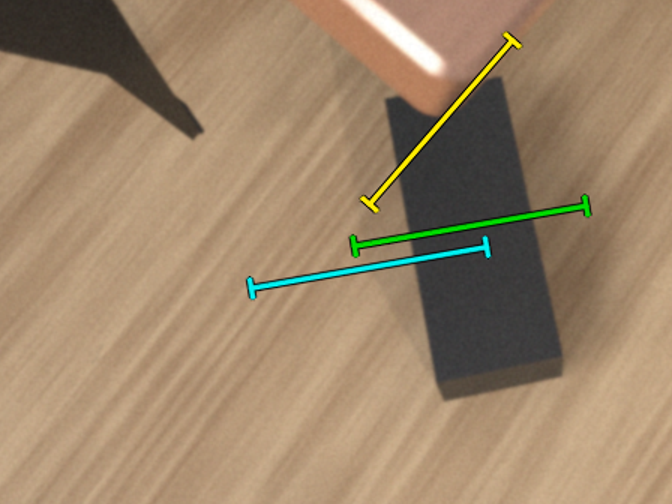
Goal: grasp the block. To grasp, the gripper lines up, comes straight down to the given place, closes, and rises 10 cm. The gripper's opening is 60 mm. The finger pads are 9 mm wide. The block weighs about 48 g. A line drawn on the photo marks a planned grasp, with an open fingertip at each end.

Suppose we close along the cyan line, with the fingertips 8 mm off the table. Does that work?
No
